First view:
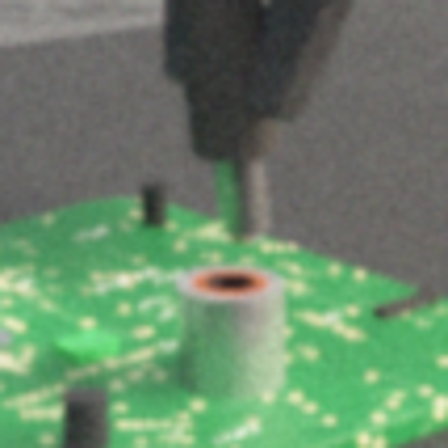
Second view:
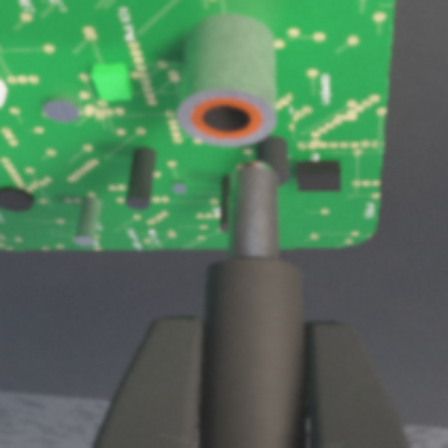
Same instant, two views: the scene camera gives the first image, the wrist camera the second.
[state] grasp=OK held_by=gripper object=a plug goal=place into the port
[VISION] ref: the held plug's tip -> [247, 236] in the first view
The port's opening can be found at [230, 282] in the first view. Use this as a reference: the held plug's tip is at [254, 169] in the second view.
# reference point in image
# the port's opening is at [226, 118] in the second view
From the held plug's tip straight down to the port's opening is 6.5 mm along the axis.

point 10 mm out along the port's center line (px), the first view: [229, 199]
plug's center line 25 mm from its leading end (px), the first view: [222, 28]
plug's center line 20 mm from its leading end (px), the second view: [252, 375]
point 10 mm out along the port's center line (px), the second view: [223, 195]
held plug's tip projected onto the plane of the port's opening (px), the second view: [254, 120]
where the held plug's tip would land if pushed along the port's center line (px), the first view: [247, 291]
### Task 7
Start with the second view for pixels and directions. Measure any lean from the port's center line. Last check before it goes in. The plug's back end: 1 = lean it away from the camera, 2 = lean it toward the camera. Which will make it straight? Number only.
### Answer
2
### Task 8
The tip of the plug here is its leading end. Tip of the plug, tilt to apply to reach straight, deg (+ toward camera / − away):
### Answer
-7.5°
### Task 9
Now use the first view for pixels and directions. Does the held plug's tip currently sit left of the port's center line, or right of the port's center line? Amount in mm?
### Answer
right, 2 mm
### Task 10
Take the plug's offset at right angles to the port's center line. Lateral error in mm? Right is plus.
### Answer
2 mm
